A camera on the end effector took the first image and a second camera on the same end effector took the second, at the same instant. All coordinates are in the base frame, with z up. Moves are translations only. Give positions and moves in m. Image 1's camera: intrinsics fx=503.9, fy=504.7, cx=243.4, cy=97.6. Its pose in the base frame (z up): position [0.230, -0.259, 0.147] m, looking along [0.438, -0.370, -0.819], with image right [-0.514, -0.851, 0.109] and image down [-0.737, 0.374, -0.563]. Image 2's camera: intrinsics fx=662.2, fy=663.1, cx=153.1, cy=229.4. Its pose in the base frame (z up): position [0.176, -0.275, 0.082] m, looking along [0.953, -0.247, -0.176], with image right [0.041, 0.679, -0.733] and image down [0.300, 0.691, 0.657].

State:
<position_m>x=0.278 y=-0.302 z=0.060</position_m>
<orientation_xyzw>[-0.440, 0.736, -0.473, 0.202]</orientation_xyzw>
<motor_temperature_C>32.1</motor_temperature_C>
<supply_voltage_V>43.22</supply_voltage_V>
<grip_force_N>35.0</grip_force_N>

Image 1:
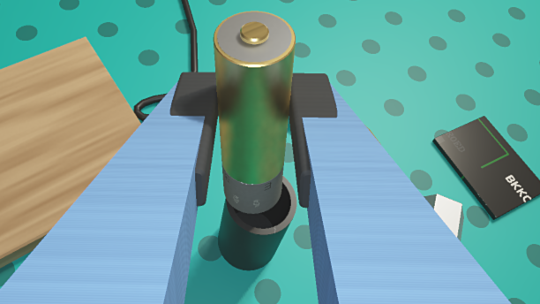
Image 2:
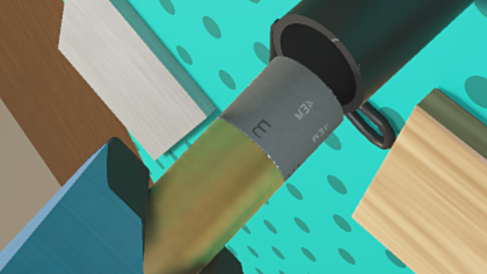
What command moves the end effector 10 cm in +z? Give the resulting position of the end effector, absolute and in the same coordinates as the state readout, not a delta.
x=0.278 y=-0.302 z=0.160
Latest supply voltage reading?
43.22 V
